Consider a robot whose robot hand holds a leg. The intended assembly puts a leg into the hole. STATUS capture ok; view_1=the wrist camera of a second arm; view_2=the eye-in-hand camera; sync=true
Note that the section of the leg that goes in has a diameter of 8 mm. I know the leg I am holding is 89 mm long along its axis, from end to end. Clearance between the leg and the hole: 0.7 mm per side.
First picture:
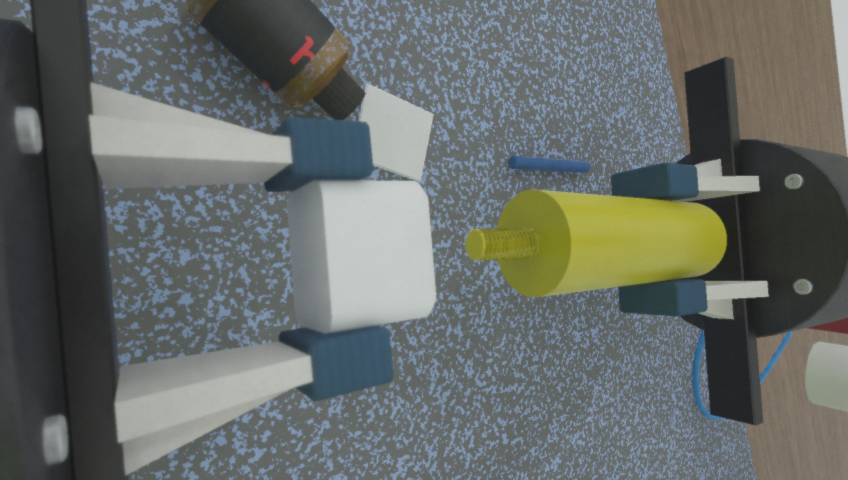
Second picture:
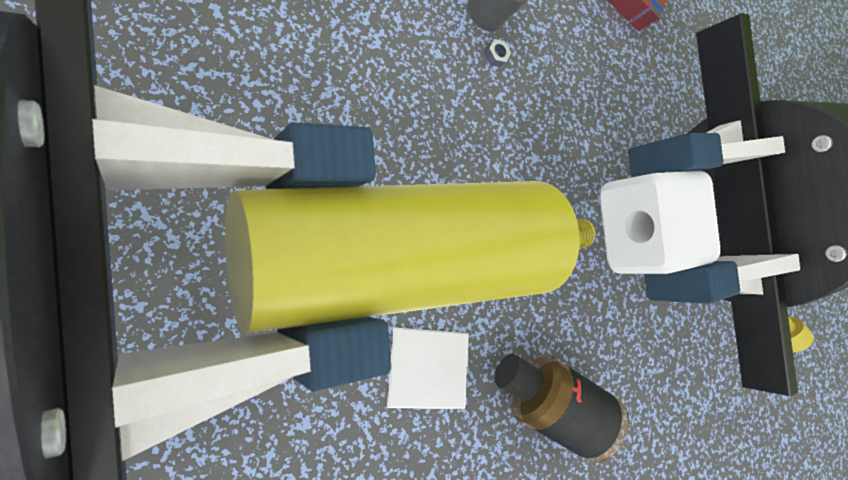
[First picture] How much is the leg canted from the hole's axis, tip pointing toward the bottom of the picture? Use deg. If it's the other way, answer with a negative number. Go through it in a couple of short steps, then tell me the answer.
Tip at (474, 244)
50 mm back along its center line: (610, 241)
If it were straight, that would be at (608, 234)
The difference has a component of 7.4 px toward the bottom of the picture
At about 3.38 px/mm, that's 7.4 / 3.38 = 2.2 mm
Its back end leans asin(2.2 / 50) = 3° that way, so its tip points toward the top of the picture
=> -3
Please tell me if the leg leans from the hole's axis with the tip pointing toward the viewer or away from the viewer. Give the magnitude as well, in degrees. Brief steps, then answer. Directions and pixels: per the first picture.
Tip at (474, 244)
50 mm back along its center line: (610, 241)
If it were straight, that would be at (608, 234)
The difference has a component of 1.4 px toward the viewer
At about 2.88 px/mm, that's 1.4 / 2.88 = 0.5 mm
Its back end leans asin(0.5 / 50) = 1° that way, so its tip points away from the viewer
=> 1° away
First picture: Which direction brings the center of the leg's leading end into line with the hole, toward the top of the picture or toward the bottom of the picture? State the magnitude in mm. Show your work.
Tip at (474, 244), hole at (415, 247)
Gap along the axis ≈ 18.6 mm
Pushed straight in, it lands at (407, 249)
Its miss has a component of 1.5 px toward the bottom of the picture
Scale that way ≈ 4.56 px/mm
Offset = 1.5 / 4.56 = 0.3 mm
=> 0.3 mm up
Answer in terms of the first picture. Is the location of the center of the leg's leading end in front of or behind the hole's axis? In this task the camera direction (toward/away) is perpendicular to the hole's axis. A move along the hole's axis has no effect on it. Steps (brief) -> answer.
The first picture: tip at (474, 244), hole at (415, 247)
The second picture: tip at (583, 233), hole at (639, 226)
Let g be the gap along the axis, d the offset away from the first picture's camera, and s the offset downward in the first picture
s ≈ 0.3 mm
In the first picture it looks 14.2 mm out along the axis: 0.86 g - 0.5 d = 14.2
In the second picture it looks 13.7 mm out along the axis: 0.58 g + 0.82 d - 0.03 s = 13.7
Solving: g = 18.6 mm, d = 3.6 mm
=> behind
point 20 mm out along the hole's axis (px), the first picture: (488, 242)
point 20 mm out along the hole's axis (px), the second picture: (591, 234)
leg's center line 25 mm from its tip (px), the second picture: (513, 239)
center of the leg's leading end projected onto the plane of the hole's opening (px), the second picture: (627, 227)
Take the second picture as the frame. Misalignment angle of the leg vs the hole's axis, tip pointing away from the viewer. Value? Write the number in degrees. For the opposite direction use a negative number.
1
